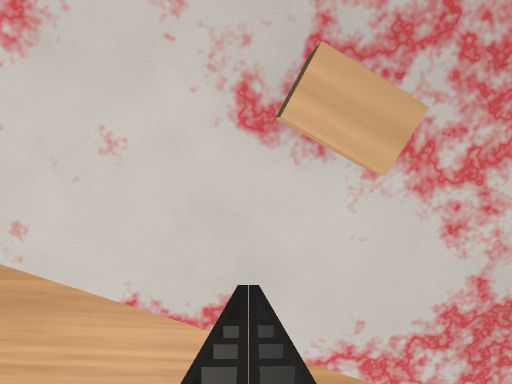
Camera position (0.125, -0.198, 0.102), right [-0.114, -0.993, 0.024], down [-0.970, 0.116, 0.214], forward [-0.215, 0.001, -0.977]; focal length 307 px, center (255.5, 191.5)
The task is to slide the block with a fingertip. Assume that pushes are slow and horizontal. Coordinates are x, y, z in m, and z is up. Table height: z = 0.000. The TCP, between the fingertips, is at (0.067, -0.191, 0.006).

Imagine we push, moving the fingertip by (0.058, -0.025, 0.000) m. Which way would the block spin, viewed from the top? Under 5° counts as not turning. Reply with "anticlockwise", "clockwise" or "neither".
clockwise

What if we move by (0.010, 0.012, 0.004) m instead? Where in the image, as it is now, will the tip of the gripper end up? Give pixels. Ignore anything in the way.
(207, 280)

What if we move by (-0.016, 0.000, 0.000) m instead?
(253, 336)
